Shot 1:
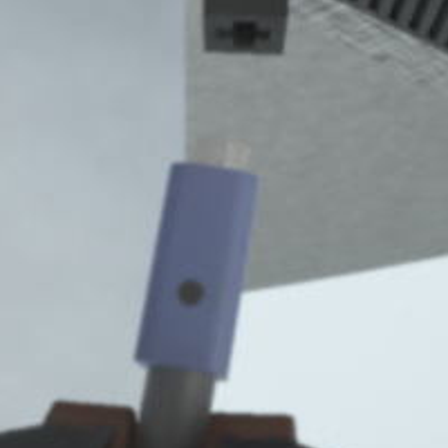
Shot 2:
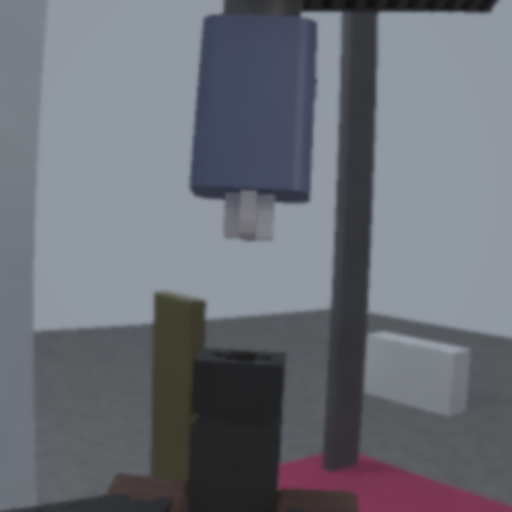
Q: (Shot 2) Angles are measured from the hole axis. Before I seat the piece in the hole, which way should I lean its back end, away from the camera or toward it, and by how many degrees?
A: Toward the camera, by 6 degrees.
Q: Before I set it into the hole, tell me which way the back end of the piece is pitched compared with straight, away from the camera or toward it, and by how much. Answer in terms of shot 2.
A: Away from the camera by 6°
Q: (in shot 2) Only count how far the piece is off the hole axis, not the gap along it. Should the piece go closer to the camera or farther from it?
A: Closer
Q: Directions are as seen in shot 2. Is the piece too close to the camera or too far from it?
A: Too far
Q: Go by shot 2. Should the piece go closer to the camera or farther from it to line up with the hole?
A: Closer
